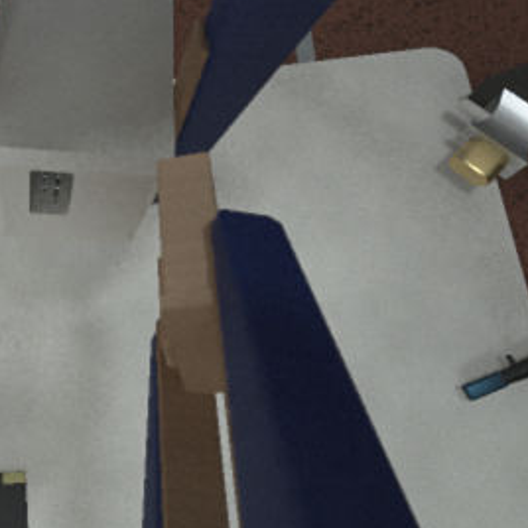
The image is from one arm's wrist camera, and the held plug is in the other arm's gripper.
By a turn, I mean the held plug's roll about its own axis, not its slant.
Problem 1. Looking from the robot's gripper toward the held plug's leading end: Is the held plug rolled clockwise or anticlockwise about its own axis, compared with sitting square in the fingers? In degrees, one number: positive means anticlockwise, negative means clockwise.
+26
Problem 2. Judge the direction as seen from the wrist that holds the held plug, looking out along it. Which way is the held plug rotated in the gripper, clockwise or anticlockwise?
Anticlockwise
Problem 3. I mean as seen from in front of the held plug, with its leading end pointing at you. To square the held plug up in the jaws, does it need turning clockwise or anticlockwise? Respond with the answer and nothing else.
Anticlockwise
